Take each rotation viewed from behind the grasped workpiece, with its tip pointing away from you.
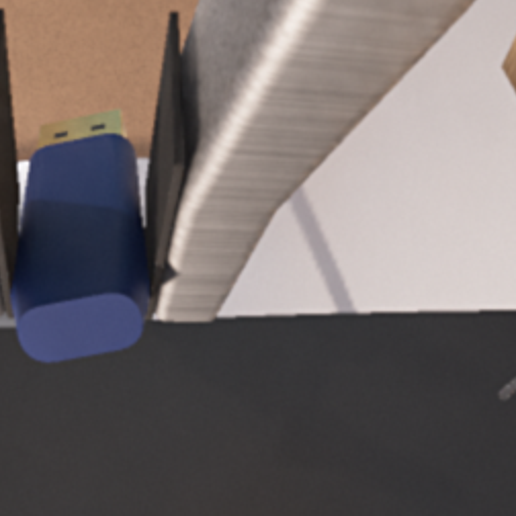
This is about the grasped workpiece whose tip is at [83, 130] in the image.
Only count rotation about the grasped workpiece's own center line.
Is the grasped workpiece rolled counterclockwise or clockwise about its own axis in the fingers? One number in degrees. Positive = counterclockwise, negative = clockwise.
14
